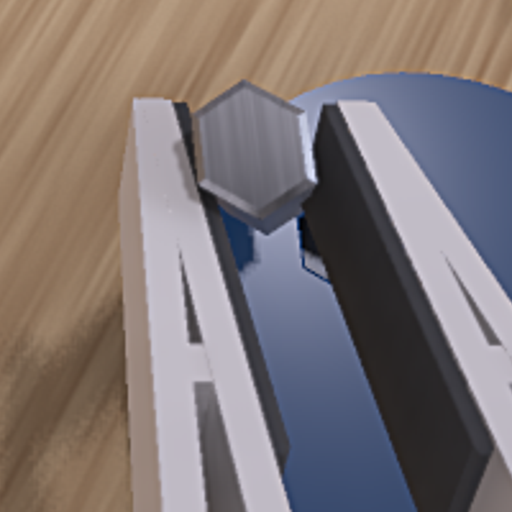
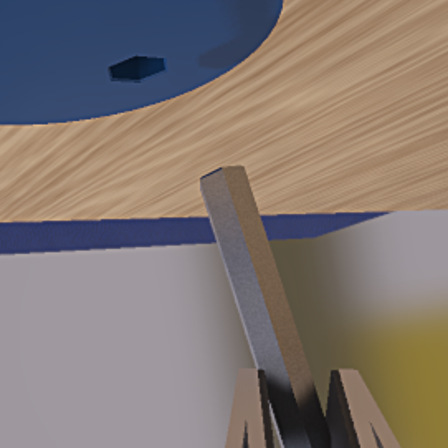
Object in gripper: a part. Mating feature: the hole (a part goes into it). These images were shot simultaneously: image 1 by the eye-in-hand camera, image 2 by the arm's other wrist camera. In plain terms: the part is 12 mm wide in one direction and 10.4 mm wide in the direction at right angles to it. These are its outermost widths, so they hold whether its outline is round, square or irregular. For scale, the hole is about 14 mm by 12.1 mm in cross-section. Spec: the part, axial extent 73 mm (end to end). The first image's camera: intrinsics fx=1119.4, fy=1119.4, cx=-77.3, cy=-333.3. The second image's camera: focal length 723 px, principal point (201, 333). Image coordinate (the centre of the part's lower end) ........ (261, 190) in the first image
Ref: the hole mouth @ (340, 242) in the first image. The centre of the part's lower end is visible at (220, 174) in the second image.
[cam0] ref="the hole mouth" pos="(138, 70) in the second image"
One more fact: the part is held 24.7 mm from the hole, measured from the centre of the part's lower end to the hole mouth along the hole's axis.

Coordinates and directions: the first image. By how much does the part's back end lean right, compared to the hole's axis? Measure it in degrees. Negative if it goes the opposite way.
-7.9
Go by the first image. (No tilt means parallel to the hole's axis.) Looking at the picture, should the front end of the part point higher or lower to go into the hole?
lower
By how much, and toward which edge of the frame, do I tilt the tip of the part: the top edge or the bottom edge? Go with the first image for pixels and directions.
4.0° toward the bottom edge
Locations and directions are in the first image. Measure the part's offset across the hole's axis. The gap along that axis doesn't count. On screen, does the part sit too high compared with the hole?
Yes
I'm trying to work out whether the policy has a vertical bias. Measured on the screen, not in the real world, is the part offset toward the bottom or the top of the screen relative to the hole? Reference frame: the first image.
Top
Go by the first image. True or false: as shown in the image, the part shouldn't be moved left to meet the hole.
True
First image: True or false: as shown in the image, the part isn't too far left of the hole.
False
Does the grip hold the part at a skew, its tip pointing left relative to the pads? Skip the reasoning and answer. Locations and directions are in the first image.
No
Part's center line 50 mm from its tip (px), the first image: (256, 165)
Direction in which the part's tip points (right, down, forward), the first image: [0.27, 0.45, 0.85]
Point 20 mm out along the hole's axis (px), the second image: (152, 158)
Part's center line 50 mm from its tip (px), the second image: (287, 385)
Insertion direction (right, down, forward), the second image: [-0.16, -0.99, 0.03]
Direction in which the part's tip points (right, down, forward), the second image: [-0.29, -0.95, 0.10]
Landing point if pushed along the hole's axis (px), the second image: (203, 68)
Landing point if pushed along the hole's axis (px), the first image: (243, 210)
